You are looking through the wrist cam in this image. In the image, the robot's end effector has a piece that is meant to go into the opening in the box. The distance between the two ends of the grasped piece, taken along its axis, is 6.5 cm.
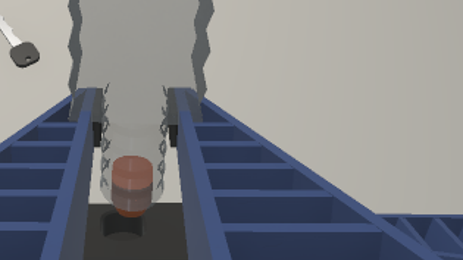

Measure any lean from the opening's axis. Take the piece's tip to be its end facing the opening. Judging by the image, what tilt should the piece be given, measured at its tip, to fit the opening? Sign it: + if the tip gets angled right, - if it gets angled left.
2.3°
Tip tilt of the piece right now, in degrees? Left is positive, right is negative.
+2.3°
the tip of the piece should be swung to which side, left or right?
right
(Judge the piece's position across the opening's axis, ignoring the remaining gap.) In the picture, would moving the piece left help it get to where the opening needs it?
Yes
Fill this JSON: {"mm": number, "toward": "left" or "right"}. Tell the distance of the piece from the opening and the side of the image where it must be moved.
{"mm": 1.9, "toward": "left"}
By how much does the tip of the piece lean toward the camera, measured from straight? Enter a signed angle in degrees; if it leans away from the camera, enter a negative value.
-8.7°
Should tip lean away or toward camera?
toward
